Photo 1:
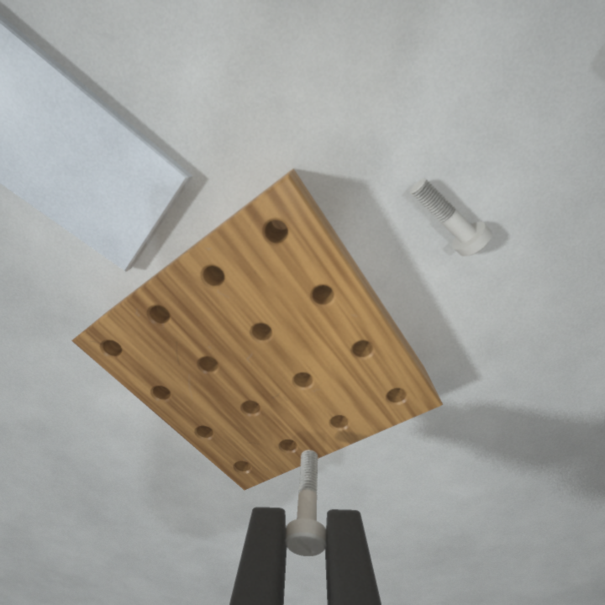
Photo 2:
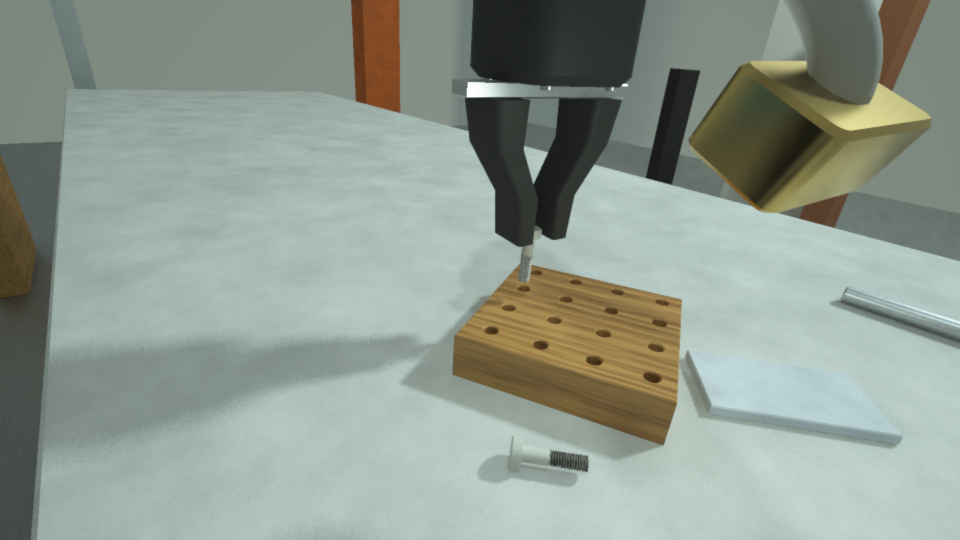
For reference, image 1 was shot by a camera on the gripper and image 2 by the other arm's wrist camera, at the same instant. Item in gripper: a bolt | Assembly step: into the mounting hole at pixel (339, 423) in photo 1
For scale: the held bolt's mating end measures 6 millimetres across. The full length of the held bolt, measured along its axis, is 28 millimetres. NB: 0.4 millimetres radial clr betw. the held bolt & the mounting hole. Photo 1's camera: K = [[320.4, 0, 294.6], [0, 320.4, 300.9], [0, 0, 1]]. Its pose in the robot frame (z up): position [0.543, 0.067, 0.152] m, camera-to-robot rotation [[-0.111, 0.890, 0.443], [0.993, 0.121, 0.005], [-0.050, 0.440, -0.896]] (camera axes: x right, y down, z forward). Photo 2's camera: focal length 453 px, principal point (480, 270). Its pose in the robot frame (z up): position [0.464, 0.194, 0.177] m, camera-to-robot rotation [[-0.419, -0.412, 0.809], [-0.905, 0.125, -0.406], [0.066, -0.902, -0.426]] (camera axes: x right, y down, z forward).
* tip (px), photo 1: (309, 455)
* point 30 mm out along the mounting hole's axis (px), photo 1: (347, 503)
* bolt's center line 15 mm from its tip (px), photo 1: (307, 497)
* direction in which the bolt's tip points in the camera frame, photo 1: [0.08, -0.46, 0.89]
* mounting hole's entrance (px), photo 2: (508, 307)
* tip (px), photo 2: (523, 280)
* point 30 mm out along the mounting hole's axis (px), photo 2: (514, 252)
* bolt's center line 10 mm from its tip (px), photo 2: (525, 262)
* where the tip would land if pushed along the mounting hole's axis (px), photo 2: (521, 299)
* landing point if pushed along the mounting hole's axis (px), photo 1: (309, 429)
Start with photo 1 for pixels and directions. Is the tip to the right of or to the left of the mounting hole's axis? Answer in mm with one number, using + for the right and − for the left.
-11.3
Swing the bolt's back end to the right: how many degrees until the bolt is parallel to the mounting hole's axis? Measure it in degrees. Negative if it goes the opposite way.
+1.8
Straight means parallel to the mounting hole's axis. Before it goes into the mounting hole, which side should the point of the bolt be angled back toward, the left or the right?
It should be angled back toward the left.
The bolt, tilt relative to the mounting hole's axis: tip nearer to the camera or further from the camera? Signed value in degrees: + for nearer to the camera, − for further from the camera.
+1.0
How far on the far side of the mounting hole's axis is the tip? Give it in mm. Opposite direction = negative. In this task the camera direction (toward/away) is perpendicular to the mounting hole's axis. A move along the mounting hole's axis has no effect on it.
+3.3
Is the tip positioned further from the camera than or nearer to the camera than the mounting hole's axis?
further
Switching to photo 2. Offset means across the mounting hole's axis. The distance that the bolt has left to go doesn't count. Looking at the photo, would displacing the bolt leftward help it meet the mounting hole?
Yes
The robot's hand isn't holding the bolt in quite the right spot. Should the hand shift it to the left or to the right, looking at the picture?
It should shift it to the left.
